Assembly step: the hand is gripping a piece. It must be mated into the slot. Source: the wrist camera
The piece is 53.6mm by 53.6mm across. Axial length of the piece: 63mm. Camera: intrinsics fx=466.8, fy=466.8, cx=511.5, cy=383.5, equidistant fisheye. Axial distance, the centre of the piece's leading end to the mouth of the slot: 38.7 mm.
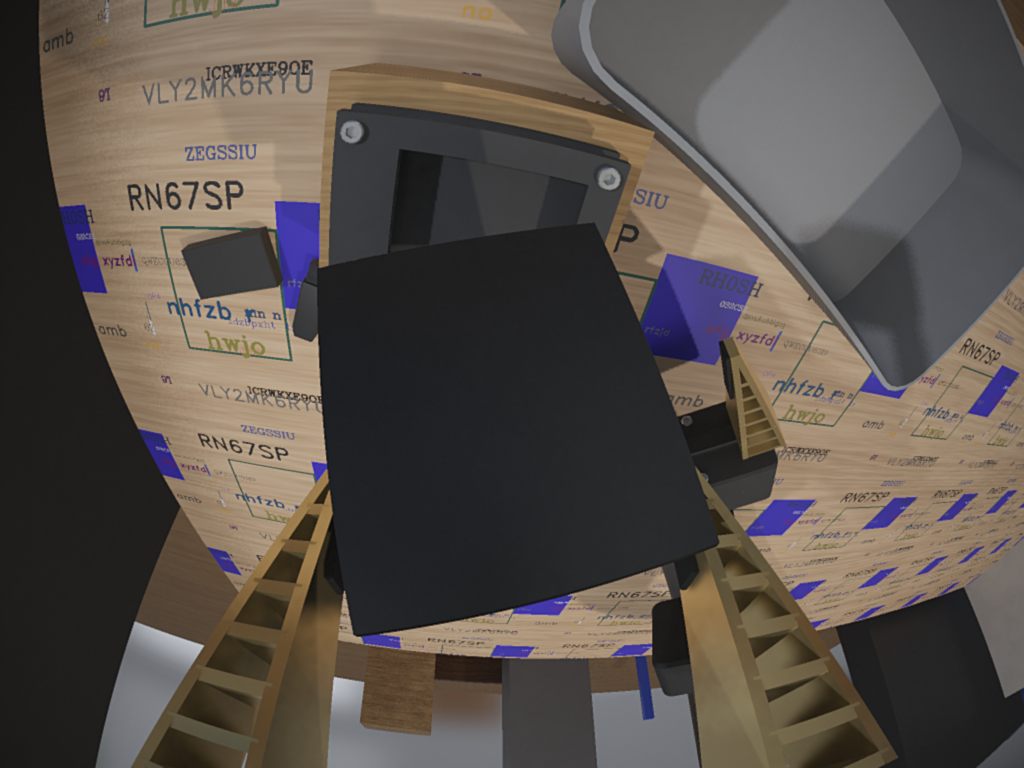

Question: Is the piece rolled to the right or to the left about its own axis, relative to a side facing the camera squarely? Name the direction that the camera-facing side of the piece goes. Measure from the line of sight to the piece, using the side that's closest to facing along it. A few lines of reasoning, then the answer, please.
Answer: Across its leading end, its midline runs from (351,339) to (573,299)
Square to the camera, that would run from (353,344) to (574,293)
So it's rolled about 5° to the right
So: right
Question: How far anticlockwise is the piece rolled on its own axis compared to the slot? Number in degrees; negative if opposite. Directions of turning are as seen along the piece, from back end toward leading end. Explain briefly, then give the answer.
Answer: Across its leading end, its midline runs from (351,339) to (573,299)
Matched to the slot, that would run from (347,325) to (566,312)
So it's rolled about 13° anticlockwise
So: 13
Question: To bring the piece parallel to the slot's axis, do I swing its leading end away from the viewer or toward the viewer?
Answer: away
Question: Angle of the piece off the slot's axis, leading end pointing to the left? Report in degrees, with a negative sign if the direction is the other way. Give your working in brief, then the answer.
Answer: Leading end at (463,317)
50 mm back along its center line: (514,533)
If it were straight, that would be at (442,497)
The difference has a component of 82.3 px to the right
At about 5.77 px/mm, that's 82.3 / 5.77 = 14.3 mm
Its back end leans asin(14.3 / 50) = 17° that way, so its leading end points to the left
So: 17
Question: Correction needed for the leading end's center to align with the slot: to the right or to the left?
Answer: right
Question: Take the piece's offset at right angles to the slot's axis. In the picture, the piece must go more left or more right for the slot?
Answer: More right
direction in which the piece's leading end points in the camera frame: [-0.23, -0.88, 0.40]
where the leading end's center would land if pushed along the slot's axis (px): (473,248)
